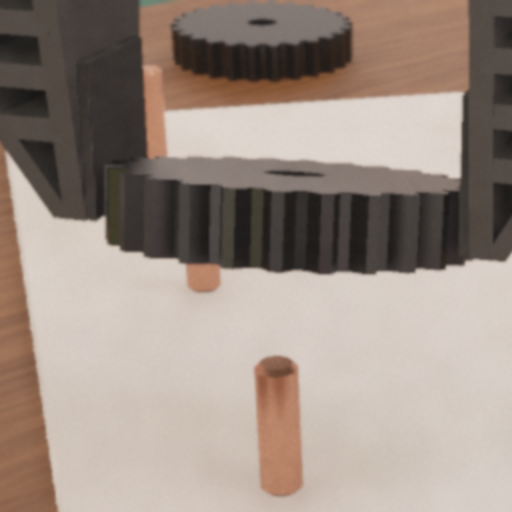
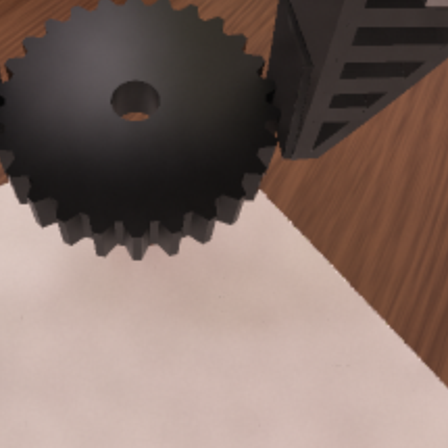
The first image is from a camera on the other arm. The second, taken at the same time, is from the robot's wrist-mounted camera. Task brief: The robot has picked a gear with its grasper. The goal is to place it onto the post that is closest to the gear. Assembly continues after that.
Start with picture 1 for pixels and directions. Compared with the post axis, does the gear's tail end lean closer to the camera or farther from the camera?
farther

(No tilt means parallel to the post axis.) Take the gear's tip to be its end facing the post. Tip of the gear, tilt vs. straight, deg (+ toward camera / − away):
14°

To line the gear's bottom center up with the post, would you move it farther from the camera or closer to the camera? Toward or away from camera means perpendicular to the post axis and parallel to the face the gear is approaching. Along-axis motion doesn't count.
closer

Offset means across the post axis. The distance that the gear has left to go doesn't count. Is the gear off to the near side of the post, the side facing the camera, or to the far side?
far

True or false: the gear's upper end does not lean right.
false
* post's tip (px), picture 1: [275, 362]
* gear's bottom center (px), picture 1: [292, 247]
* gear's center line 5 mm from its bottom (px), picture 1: [293, 207]
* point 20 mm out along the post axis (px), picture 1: [268, 215]
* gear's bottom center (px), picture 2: [135, 131]
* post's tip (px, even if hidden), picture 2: [147, 178]
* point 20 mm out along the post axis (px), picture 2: [146, 98]
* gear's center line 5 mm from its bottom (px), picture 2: [135, 115]
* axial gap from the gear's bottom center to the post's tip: 15 mm
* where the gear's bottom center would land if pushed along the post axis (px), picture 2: [137, 189]
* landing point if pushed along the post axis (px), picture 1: [296, 355]

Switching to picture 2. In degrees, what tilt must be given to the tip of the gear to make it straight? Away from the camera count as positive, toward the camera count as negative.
-14°

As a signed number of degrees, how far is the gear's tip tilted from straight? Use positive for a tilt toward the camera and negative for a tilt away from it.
-14°
